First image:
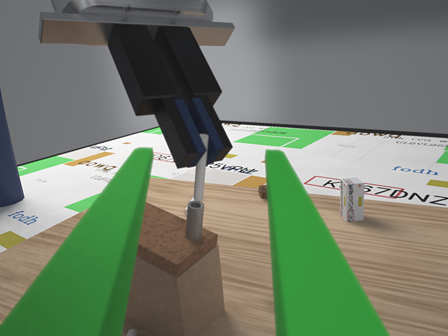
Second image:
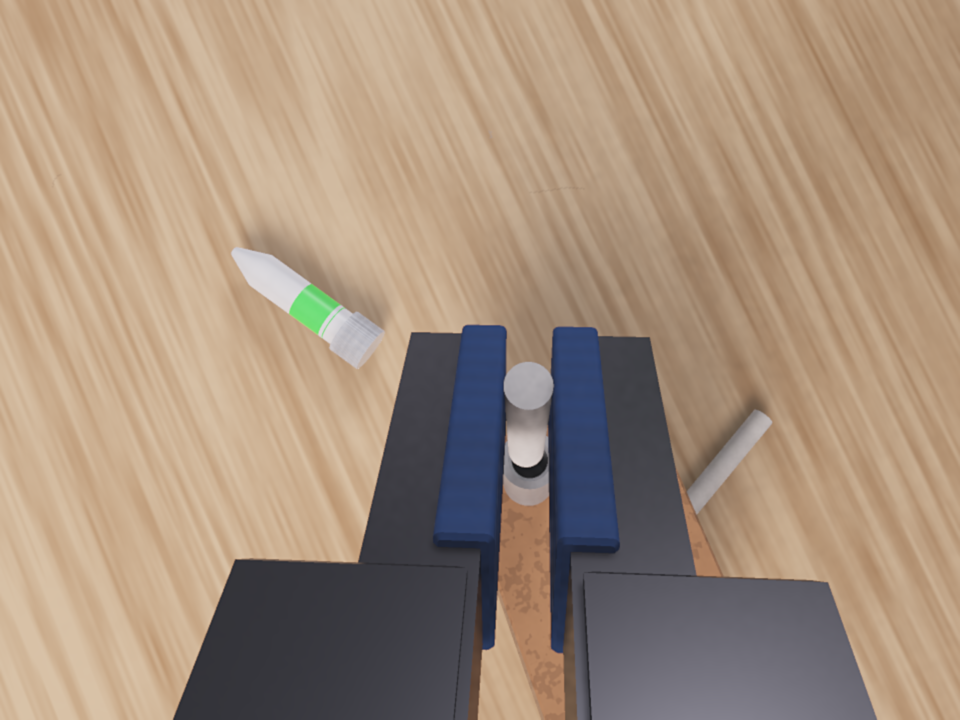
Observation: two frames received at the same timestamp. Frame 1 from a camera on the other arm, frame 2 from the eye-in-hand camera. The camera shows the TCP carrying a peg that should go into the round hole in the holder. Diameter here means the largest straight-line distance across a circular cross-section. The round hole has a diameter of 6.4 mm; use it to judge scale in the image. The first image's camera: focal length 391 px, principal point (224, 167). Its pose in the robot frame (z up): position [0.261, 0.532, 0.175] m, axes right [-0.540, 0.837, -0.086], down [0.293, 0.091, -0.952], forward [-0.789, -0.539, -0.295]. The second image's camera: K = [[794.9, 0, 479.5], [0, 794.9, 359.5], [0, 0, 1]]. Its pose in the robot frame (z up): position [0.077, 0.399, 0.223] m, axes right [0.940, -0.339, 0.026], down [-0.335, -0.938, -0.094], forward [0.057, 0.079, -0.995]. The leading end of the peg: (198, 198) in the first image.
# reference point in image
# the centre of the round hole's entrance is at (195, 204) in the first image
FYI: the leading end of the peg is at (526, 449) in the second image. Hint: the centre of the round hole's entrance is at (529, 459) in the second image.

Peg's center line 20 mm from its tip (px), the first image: (200, 168)
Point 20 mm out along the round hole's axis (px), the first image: (198, 175)
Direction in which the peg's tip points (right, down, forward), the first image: [-0.10, 0.91, 0.40]
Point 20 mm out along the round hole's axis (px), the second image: (531, 436)
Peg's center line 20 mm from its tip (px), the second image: (527, 423)
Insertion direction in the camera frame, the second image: [0.05, 0.30, 0.95]
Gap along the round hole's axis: 4.7 mm
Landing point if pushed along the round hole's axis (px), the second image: (525, 454)
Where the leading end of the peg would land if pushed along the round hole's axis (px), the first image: (197, 205)

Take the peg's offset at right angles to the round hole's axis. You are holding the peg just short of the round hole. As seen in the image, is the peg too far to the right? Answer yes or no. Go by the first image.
Yes
